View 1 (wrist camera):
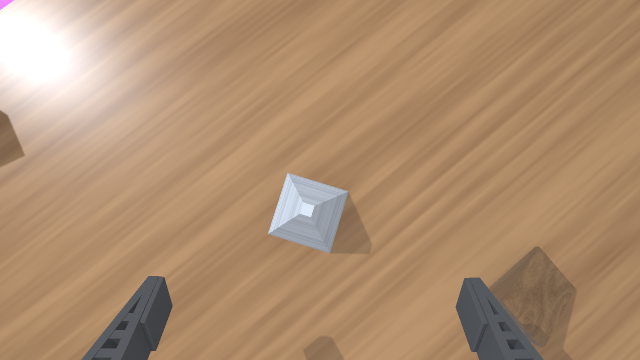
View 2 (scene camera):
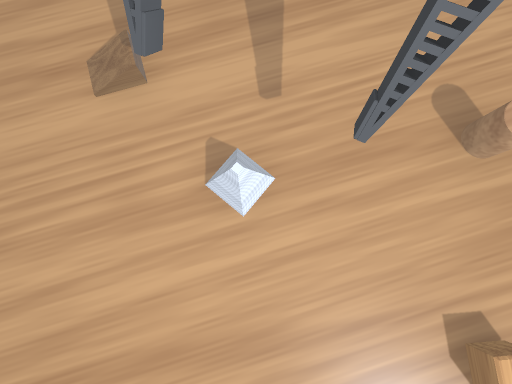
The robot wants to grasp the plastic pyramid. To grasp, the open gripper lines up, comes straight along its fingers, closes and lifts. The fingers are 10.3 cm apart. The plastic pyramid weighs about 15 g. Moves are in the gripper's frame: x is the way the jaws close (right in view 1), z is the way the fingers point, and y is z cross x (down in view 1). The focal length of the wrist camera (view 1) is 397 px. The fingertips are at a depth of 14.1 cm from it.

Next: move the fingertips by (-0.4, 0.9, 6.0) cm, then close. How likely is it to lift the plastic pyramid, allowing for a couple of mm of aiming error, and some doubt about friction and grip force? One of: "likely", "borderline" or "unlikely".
likely

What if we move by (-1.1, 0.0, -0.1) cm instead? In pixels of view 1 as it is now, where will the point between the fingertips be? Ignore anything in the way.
(283, 293)

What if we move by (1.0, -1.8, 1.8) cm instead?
(342, 220)

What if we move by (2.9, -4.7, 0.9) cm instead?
(409, 165)

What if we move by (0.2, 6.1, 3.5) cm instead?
(317, 319)

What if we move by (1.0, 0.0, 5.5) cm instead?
(335, 199)

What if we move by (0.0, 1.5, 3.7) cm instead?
(315, 250)

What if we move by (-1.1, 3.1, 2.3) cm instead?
(289, 299)

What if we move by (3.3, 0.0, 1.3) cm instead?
(400, 265)
